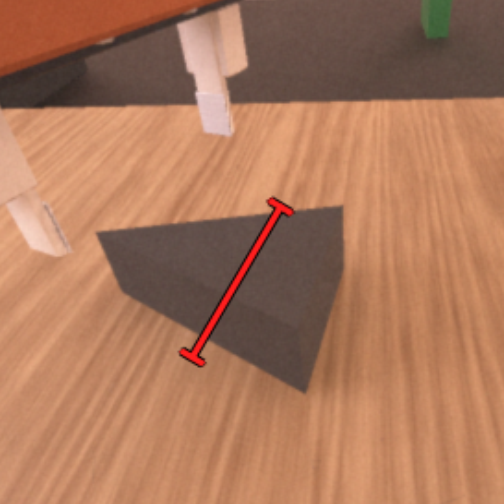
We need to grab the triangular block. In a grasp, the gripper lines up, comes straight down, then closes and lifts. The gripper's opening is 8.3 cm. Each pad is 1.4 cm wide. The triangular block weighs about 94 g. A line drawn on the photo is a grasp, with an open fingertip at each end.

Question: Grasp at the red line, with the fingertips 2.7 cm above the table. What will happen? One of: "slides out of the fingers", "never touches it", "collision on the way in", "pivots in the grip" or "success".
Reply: success
